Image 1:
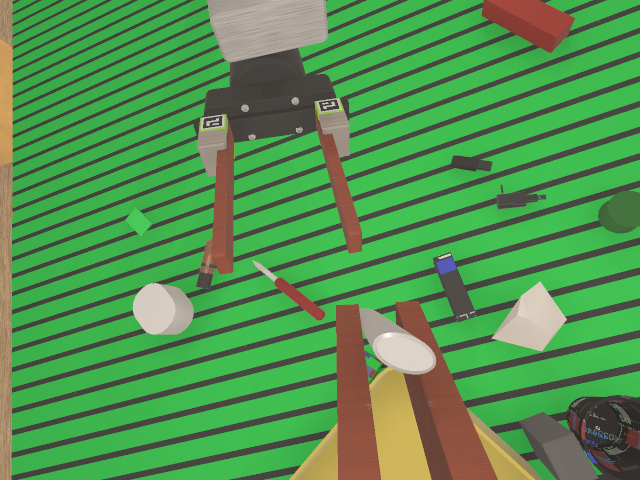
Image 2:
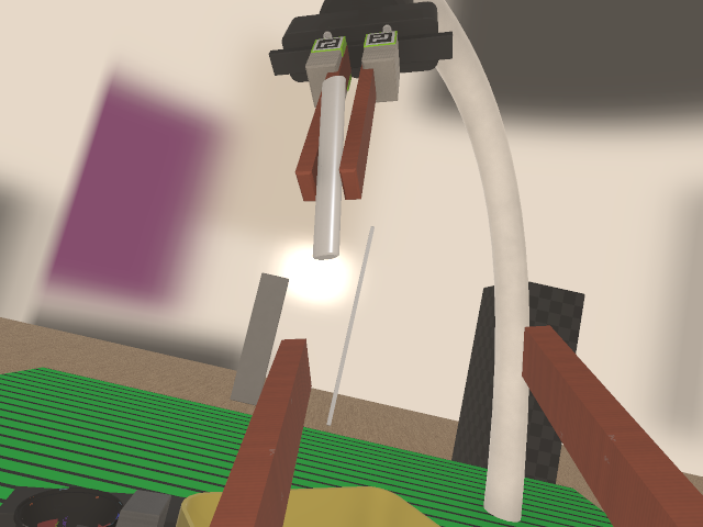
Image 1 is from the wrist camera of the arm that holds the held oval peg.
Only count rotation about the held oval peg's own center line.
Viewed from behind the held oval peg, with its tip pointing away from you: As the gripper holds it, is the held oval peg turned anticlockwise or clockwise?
Clockwise

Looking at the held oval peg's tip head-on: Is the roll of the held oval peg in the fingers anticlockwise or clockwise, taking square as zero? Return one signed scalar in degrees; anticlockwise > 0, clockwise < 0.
21

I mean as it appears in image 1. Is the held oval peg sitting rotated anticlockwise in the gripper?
No

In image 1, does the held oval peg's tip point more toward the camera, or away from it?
Away

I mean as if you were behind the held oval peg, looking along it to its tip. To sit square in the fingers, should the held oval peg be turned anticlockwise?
Yes
